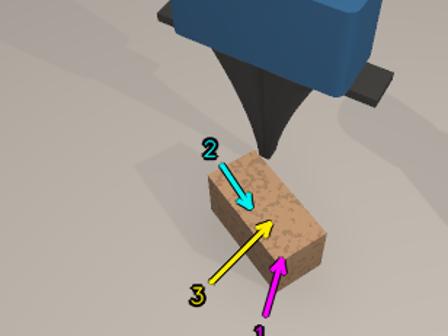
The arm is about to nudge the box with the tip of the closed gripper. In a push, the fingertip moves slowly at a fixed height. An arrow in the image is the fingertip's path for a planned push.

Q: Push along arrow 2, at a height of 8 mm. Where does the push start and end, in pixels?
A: From [222, 165] to [250, 207]

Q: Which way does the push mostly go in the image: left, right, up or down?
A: down

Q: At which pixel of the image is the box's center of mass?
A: [264, 220]

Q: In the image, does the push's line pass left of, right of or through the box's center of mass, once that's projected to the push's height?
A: Through it

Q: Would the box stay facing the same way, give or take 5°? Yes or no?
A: Yes
